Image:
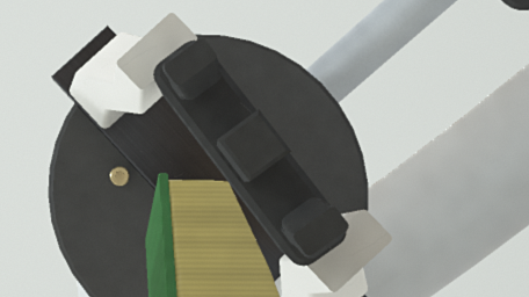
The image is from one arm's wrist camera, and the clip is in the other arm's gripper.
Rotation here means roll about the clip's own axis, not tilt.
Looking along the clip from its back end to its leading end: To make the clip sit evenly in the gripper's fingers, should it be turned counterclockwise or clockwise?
clockwise
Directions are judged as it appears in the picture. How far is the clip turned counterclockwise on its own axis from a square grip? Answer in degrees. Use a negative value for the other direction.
-6
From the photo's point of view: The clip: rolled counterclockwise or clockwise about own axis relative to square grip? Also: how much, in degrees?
6° clockwise
